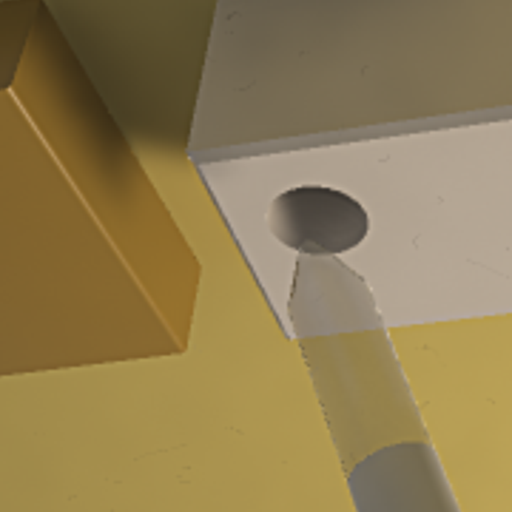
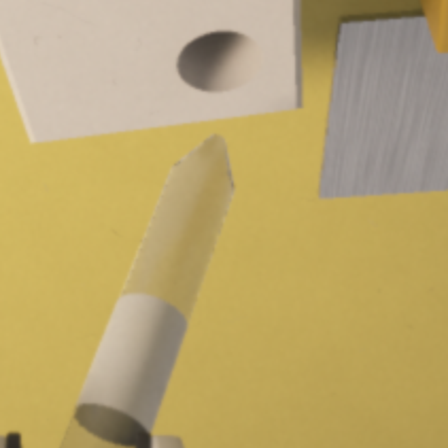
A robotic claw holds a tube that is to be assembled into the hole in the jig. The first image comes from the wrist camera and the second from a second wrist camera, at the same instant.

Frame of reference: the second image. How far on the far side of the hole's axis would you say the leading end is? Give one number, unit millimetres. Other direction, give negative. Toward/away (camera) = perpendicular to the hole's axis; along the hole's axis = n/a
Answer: +7

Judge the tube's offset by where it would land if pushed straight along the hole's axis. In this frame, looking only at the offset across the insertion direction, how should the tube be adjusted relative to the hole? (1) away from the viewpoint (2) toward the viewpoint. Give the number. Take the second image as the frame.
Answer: 2

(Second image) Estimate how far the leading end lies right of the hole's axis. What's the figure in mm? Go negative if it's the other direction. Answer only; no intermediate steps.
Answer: -2

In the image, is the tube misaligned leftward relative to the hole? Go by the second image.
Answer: Yes

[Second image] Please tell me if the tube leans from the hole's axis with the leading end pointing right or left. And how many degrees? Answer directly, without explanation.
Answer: right, 20°

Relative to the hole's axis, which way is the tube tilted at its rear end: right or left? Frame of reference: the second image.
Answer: left
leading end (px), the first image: (309, 247)
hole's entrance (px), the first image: (317, 221)
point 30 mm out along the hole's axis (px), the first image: (297, 407)
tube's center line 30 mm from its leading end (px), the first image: (380, 437)
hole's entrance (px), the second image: (219, 62)
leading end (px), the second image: (217, 139)
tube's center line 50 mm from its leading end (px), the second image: (115, 411)
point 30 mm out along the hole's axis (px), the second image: (238, 211)
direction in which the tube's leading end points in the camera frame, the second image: [0.35, -0.73, 0.59]
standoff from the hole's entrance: 11 mm
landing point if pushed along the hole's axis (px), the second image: (211, 92)
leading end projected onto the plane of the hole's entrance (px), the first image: (315, 186)
